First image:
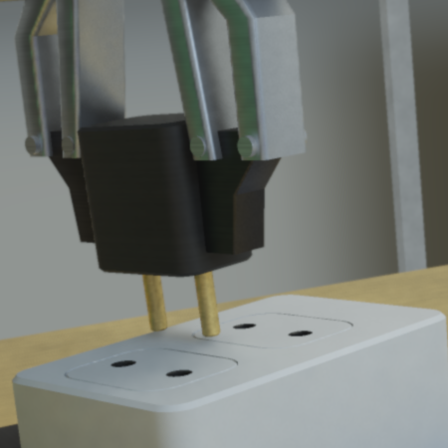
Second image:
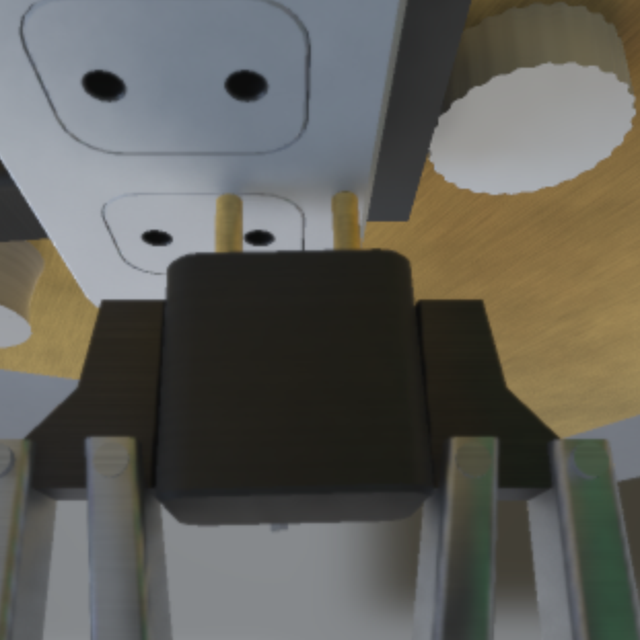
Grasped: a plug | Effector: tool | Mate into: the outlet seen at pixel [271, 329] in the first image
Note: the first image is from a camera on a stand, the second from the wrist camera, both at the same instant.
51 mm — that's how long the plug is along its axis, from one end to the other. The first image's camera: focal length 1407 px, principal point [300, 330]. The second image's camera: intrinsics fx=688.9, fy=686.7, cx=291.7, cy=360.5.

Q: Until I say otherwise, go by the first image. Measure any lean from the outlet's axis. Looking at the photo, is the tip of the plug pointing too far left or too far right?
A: It's pointing too far right.
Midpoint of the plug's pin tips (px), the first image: [185, 332]
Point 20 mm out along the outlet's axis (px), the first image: [264, 248]
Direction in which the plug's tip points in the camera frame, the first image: [0.12, 0.97, 0.23]
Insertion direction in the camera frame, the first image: [0.09, 0.97, 0.23]
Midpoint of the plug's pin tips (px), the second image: [286, 198]
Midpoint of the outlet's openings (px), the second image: [208, 238]
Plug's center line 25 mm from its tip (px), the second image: [290, 335]
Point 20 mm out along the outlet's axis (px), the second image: [203, 337]
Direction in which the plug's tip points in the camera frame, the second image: [-0.02, -0.92, 0.38]
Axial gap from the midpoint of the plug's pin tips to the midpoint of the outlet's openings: 1.3 mm
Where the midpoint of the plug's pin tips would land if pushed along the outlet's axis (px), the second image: [286, 191]
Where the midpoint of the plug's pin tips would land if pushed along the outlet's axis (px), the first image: [185, 337]
